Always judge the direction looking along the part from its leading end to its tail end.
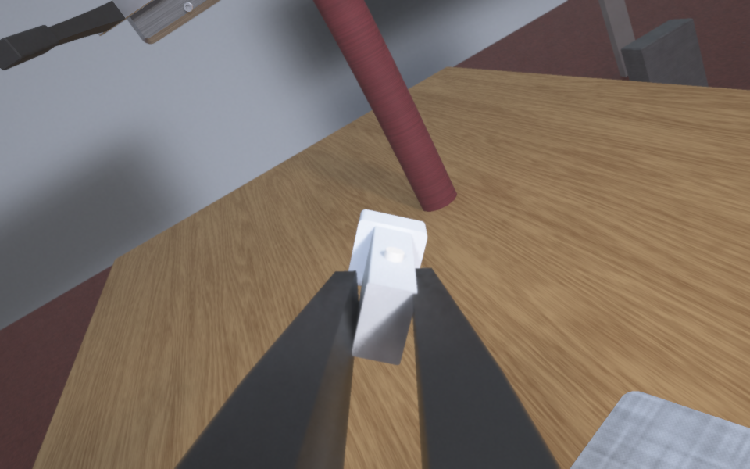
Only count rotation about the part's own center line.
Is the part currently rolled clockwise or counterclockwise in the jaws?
counterclockwise

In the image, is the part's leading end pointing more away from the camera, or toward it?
away
